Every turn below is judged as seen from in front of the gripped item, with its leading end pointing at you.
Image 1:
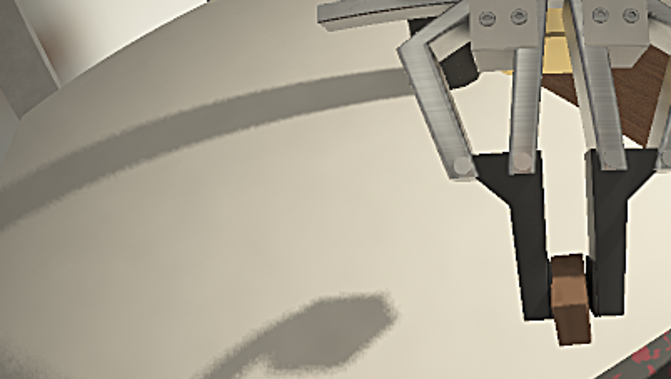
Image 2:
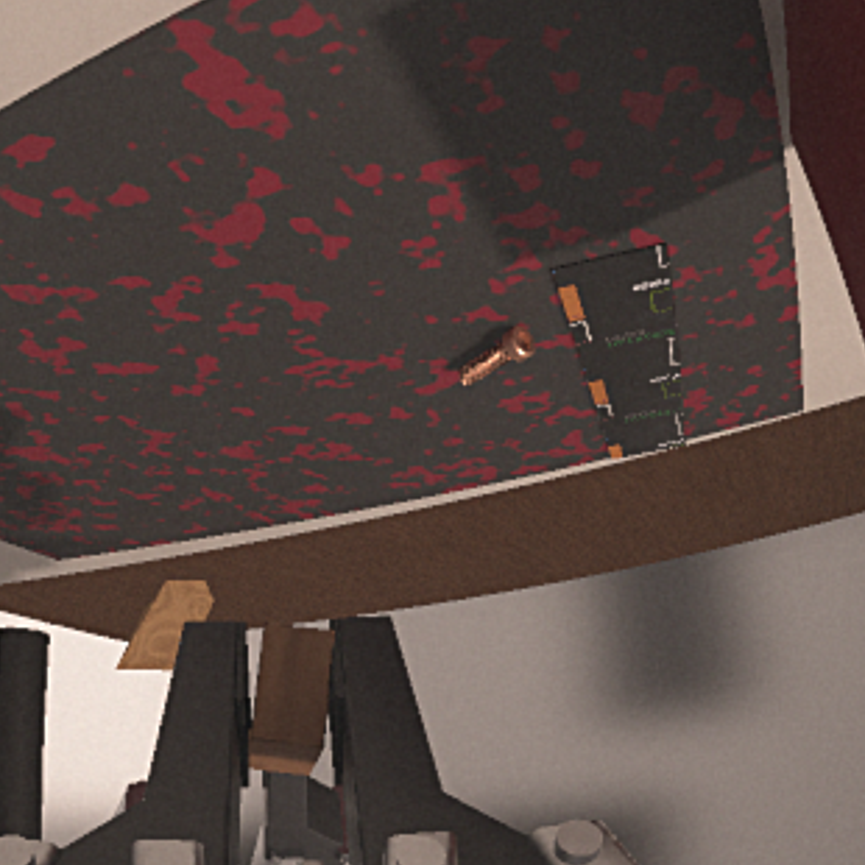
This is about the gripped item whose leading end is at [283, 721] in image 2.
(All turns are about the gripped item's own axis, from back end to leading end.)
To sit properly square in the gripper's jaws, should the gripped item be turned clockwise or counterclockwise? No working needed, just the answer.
Clockwise
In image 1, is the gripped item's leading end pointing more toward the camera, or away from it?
Toward
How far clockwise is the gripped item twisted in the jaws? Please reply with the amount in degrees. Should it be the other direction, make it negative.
-7
